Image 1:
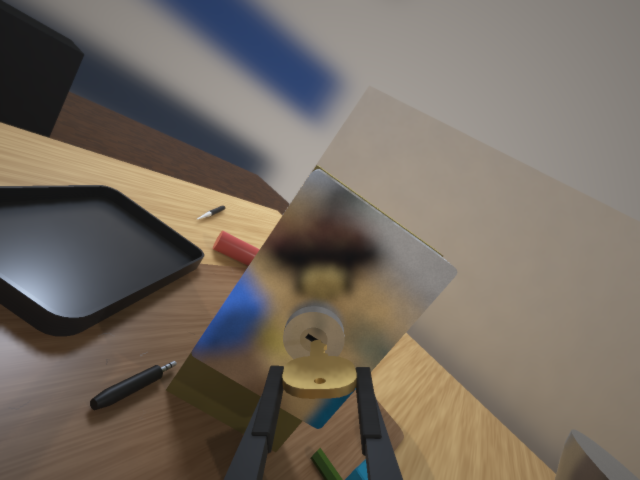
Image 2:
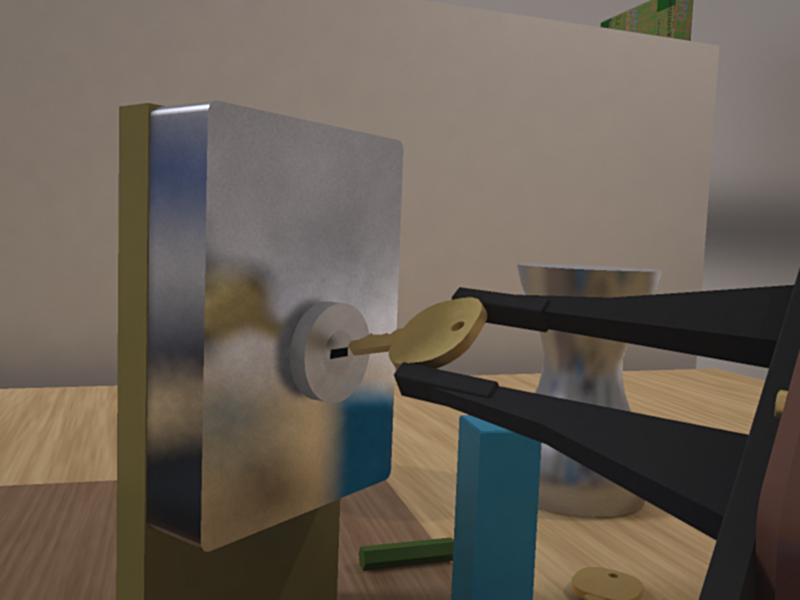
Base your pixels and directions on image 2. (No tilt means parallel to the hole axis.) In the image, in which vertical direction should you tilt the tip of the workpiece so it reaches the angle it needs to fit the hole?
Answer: Up

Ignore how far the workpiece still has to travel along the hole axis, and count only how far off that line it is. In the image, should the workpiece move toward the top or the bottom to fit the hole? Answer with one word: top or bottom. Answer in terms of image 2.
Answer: bottom

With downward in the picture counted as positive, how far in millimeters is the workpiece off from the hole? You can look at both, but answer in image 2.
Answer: -2.6 mm

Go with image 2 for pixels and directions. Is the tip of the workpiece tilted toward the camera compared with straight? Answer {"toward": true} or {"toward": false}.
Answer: {"toward": false}

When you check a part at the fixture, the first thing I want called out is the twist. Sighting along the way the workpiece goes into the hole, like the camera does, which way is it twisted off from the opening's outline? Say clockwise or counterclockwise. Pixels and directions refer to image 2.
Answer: counterclockwise

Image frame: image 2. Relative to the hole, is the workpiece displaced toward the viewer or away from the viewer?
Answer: Away from the viewer
